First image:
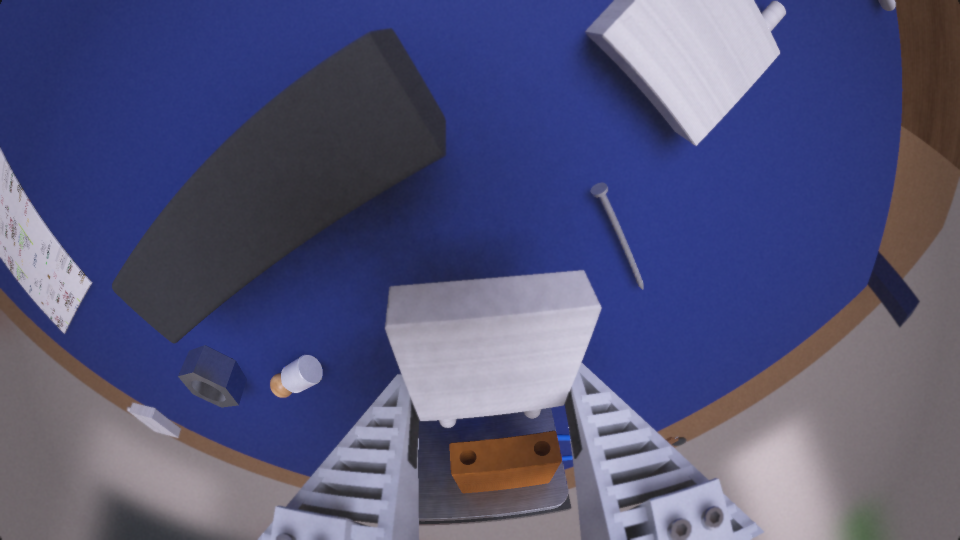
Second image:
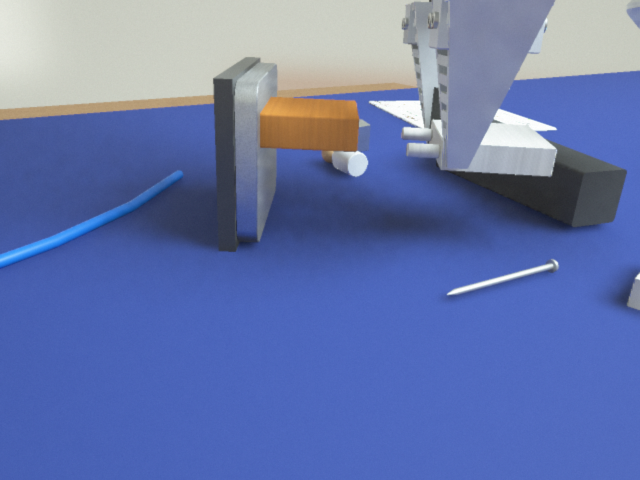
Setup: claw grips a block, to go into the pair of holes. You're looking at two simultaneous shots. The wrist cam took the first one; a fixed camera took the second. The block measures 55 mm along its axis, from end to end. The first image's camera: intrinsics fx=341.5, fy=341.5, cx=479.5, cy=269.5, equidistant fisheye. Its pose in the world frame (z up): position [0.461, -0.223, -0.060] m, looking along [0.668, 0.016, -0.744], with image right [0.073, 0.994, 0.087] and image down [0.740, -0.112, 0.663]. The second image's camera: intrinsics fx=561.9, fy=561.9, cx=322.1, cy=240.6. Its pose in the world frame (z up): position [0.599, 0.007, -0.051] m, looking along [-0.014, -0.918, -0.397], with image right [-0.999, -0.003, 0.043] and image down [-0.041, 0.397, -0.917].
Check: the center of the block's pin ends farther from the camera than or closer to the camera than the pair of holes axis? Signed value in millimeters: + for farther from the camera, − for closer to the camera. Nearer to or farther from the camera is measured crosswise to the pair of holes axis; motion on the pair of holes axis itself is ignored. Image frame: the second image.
5.4
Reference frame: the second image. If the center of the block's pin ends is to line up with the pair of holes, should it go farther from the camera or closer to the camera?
closer
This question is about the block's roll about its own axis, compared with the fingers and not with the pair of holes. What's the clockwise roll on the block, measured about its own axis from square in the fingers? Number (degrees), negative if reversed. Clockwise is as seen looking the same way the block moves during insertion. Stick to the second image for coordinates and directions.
-4
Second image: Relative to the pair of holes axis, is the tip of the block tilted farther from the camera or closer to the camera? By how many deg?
farther, 2°
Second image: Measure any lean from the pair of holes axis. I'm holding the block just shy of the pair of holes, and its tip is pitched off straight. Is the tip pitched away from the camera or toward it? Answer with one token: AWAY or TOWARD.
AWAY
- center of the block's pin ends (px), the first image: (490, 416)
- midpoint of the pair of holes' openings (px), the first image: (505, 453)
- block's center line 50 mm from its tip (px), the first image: (492, 315)
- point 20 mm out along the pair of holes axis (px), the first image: (505, 434)
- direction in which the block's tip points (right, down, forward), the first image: [0.01, 0.75, 0.67]
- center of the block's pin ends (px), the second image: (404, 141)
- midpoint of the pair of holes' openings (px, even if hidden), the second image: (356, 124)
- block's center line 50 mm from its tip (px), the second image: (525, 148)
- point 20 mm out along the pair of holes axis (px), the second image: (405, 127)
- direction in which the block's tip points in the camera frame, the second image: [-1.00, -0.07, 0.04]
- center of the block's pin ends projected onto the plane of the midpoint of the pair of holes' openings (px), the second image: (355, 138)
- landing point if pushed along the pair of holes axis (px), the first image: (491, 438)
